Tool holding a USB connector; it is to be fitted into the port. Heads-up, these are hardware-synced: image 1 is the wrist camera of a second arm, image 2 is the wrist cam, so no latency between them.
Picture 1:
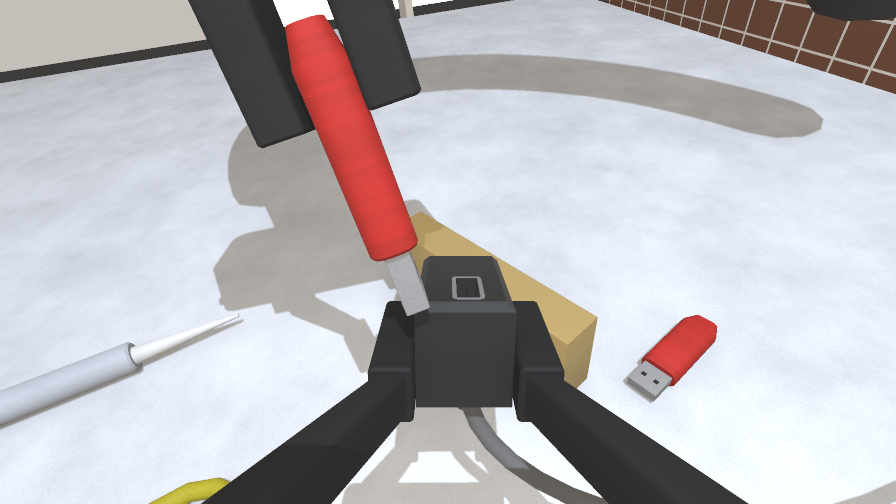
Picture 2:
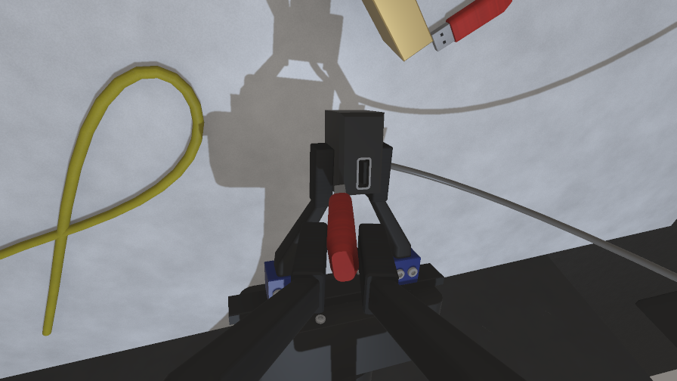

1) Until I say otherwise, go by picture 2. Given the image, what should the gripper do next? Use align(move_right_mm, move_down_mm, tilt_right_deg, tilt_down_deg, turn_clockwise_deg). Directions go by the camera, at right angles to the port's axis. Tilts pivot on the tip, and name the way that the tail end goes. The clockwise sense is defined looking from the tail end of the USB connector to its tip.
align(10.6, -9.5, 18, -6, 9)
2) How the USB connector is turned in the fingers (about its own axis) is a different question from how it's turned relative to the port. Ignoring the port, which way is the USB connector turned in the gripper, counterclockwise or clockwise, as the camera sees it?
It's turned counterclockwise in the gripper.
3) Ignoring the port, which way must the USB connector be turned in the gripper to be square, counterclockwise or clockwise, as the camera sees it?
It must be turned clockwise in the gripper.
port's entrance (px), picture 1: (467, 287)
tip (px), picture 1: (415, 299)
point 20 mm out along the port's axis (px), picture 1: (468, 194)
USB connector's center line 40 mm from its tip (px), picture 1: (332, 90)
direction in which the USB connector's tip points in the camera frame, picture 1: [0.31, 0.88, 0.36]
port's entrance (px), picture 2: (363, 173)
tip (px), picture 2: (341, 197)
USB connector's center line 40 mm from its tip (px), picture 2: (342, 248)
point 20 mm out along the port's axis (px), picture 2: (384, 185)
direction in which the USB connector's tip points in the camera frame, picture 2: [0.00, -0.38, 0.93]
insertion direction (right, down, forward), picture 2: [-0.31, -0.27, 0.91]
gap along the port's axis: 1.1 mm
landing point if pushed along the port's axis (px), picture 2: (340, 197)
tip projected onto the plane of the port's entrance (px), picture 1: (415, 304)
